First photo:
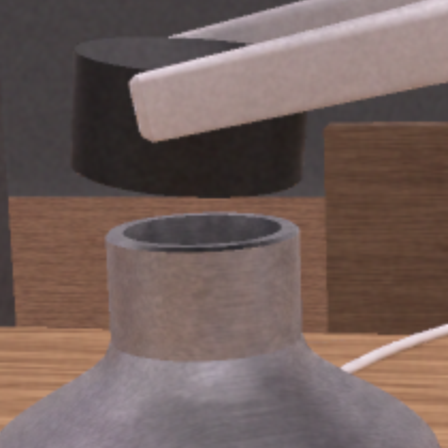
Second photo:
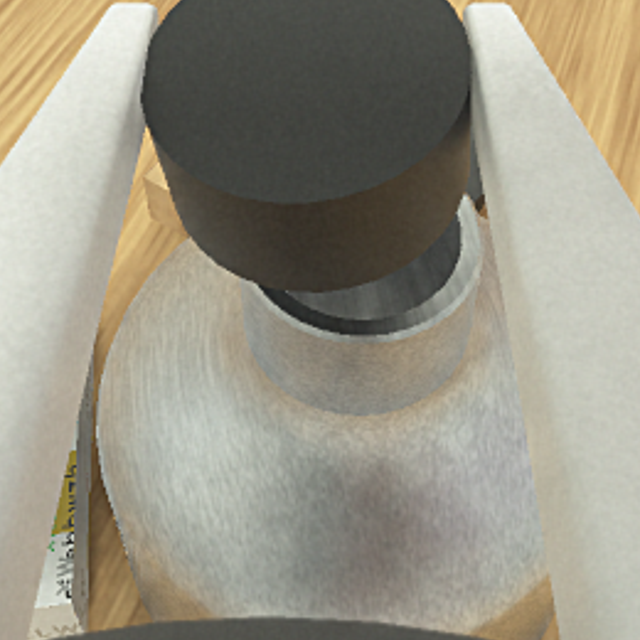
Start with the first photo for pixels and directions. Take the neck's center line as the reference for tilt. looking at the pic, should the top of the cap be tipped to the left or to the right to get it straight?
left
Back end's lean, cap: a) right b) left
a
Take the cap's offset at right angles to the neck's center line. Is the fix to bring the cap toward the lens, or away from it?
Away from the lens, 5.6 mm.
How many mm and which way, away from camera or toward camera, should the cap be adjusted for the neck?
5.6 mm away from the camera.
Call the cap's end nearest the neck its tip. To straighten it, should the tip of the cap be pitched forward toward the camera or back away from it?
The tip should be pitched forward toward the camera.
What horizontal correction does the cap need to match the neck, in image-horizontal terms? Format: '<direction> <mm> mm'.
right 2.2 mm
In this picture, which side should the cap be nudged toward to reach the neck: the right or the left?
It should be nudged toward the right.
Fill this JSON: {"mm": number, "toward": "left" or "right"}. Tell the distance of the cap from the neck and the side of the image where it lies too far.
{"mm": 2.2, "toward": "left"}
